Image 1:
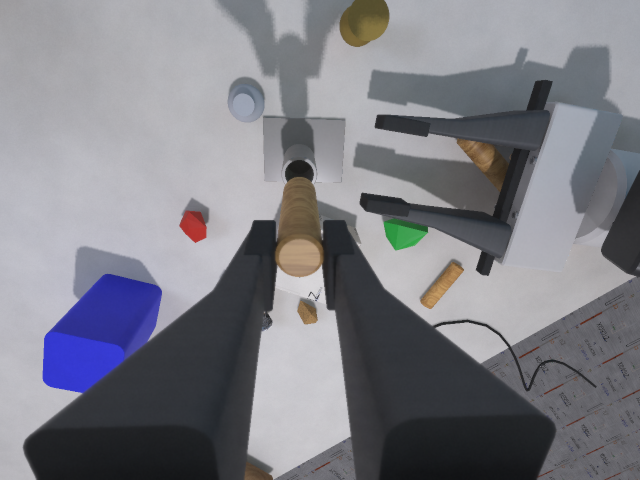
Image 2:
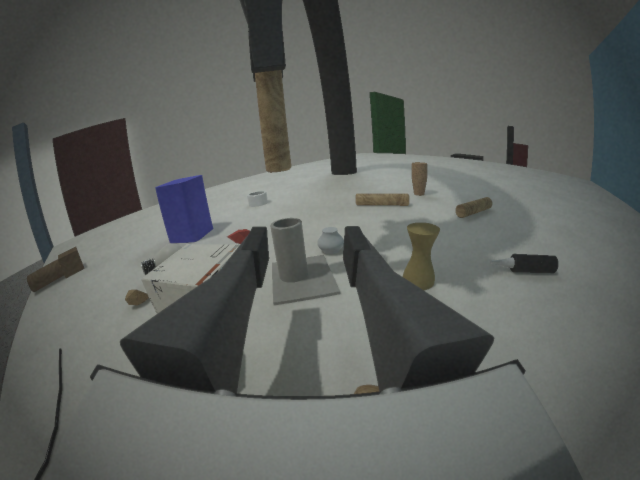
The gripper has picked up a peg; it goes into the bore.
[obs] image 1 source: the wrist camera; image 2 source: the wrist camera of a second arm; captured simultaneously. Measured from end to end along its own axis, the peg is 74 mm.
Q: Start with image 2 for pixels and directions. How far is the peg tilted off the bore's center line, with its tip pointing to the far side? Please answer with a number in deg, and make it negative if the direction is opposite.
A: 0
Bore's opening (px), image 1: [299, 174]
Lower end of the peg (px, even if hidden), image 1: [299, 191]
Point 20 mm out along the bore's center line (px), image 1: [299, 183]
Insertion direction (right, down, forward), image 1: [-0.05, -0.42, 0.91]
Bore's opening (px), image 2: [285, 222]
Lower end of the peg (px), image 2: [279, 170]
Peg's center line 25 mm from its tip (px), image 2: [274, 132]
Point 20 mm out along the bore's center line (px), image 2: [282, 194]
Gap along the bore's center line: 36.1 mm
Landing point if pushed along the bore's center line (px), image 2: [285, 222]
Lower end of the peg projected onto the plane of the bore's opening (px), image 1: [299, 174]
